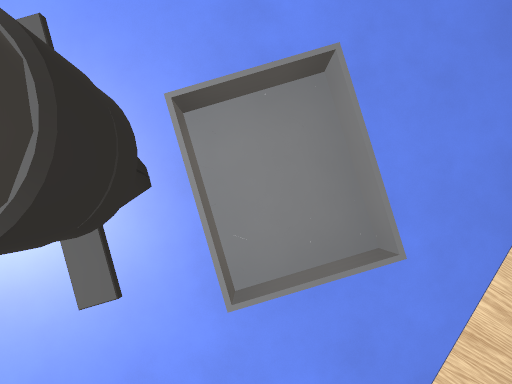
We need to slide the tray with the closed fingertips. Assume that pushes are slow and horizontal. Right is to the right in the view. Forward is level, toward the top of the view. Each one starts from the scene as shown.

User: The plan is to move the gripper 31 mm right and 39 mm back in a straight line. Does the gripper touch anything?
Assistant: No

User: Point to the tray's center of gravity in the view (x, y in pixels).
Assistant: (281, 178)

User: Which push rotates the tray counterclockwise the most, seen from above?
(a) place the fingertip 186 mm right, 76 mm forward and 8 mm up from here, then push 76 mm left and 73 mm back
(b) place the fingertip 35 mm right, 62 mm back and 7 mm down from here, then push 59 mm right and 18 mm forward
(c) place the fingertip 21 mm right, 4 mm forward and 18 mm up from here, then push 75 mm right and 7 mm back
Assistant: (b)

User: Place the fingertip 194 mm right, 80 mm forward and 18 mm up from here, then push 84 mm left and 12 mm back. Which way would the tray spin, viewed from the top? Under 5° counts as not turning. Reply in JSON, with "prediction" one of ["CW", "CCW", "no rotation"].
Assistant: {"prediction": "CCW"}

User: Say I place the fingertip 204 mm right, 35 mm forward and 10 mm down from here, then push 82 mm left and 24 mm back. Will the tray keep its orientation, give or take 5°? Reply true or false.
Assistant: true

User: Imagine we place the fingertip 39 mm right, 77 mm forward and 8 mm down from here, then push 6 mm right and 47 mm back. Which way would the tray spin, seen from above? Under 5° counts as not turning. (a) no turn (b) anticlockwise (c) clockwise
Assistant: b

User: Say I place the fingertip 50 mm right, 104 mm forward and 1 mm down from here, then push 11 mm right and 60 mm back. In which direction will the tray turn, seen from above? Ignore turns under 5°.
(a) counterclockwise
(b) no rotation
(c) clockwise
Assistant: a

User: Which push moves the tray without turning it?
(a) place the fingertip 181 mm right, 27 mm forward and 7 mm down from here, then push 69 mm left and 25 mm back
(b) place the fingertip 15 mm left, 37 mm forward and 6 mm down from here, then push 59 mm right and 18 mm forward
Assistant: (a)

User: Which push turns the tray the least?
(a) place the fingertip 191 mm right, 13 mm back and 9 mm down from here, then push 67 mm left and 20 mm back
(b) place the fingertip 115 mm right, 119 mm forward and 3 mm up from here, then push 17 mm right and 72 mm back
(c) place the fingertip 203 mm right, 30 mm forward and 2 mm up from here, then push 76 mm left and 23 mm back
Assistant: (c)
